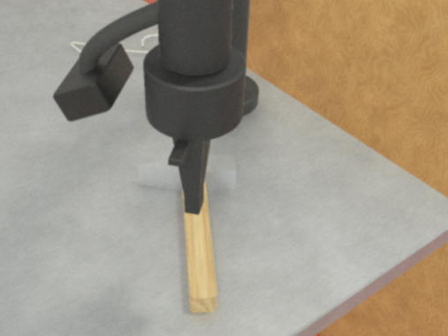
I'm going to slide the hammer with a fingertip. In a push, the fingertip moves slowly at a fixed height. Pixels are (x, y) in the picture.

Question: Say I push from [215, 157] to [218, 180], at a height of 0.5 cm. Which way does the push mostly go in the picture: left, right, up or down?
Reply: down

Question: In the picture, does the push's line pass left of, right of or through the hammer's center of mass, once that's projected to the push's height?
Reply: Right of it

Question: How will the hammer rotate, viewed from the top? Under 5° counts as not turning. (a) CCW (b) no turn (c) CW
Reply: c
